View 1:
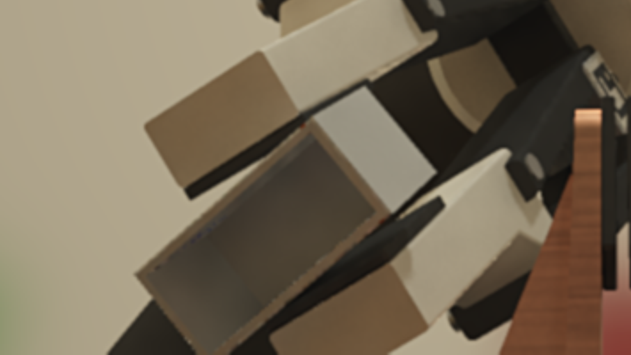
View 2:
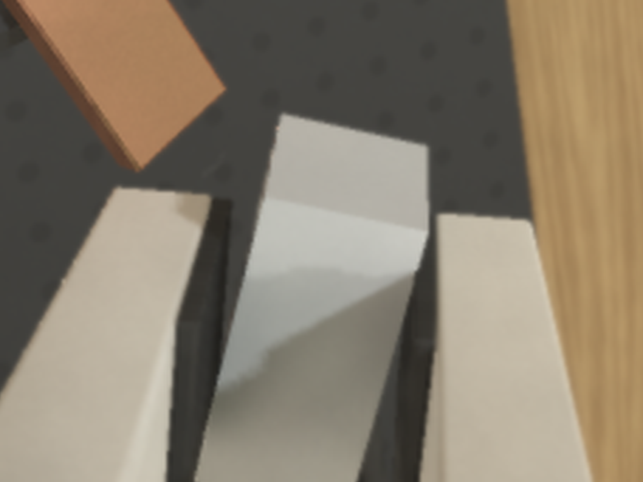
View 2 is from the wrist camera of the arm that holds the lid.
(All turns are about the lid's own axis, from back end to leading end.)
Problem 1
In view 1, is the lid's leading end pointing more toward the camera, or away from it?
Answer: Toward
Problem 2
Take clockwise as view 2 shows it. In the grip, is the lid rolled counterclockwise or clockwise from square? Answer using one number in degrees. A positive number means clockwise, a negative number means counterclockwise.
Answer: +8.6
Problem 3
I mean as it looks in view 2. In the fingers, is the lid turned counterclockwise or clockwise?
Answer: Clockwise
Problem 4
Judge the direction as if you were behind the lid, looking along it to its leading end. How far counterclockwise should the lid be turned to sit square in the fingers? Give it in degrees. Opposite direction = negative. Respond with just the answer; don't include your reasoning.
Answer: +8.6
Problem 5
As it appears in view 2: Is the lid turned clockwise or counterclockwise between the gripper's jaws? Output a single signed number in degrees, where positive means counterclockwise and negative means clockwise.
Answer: -8.6
